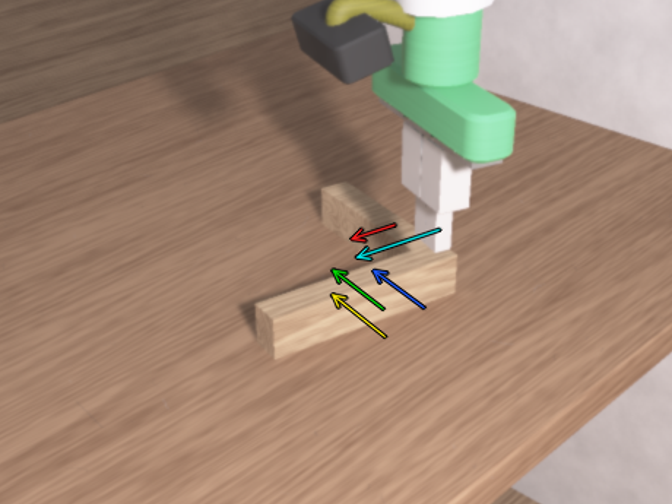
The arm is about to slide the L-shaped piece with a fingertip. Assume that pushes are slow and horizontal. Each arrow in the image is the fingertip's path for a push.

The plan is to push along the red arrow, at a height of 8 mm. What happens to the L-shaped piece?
It slides, and turns counterclockwise by about 15° (seen from above).
